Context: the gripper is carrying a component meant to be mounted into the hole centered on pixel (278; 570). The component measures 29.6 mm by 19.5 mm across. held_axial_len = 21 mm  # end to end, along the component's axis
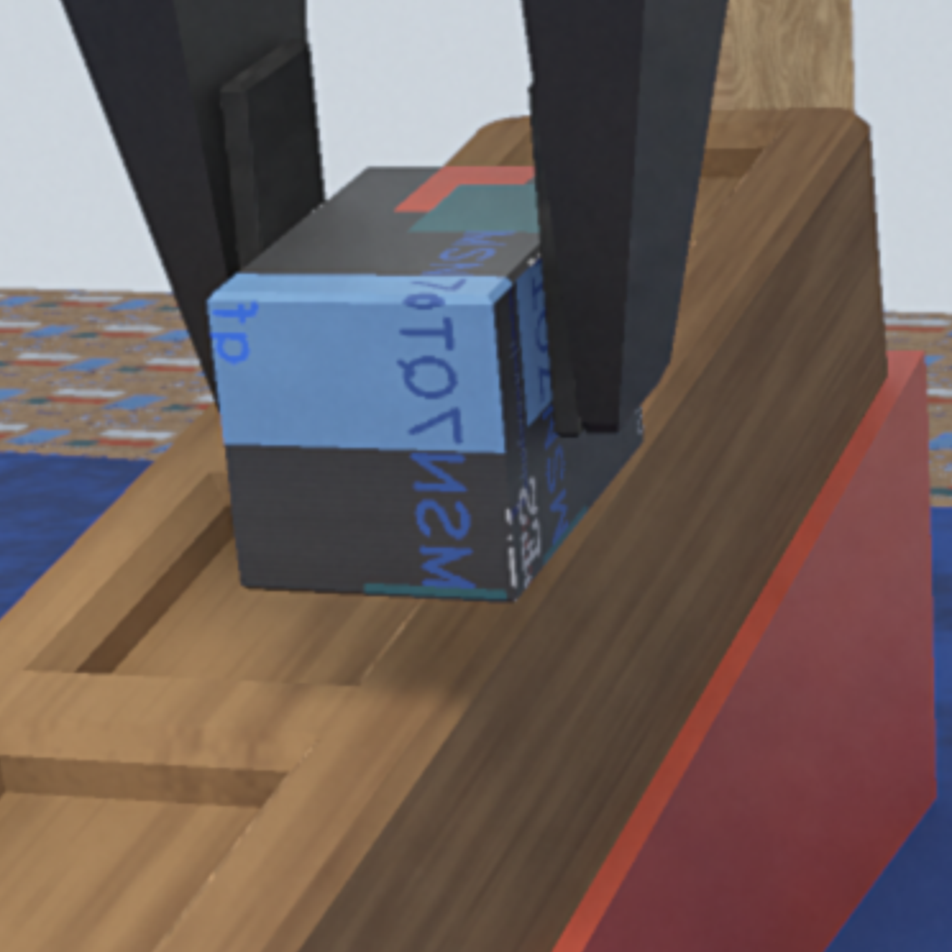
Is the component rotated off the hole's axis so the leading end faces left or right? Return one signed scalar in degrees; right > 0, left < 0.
-2.0
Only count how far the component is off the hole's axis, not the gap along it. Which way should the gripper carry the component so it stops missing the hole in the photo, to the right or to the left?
It should carry it to the left.
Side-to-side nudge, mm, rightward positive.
-12.7 mm
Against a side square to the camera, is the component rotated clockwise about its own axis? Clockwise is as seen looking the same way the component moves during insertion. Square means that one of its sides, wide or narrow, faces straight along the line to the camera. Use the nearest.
yes
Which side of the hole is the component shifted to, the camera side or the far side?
The camera side, 15.0 mm.
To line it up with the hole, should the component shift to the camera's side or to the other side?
the other side
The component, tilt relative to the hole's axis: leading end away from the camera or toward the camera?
toward
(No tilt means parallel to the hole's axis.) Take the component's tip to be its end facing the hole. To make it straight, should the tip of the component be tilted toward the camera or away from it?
The tip should be tilted 2.1° away from the camera.
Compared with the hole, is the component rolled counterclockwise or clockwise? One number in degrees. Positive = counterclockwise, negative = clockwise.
0.0
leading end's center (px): [449, 517]
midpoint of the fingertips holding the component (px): [445, 403]
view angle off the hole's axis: 66.5°
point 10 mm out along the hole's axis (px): [260, 447]
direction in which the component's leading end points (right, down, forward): [0.12, 0.92, 0.37]
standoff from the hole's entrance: 8.8 mm
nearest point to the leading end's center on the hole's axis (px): [262, 462]
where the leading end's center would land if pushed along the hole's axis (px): [463, 630]
